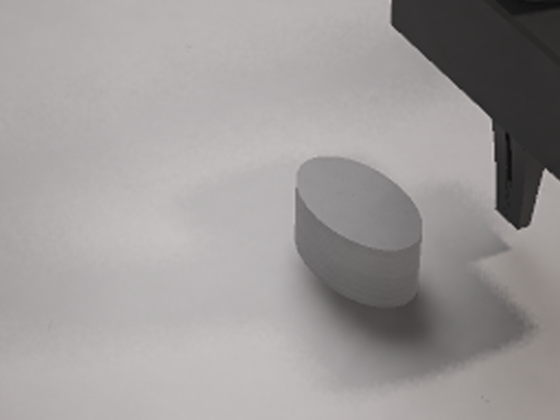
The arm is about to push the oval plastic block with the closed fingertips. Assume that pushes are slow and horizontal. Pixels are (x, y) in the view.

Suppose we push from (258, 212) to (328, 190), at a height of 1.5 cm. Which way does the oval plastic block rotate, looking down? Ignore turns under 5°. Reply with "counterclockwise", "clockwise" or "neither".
clockwise
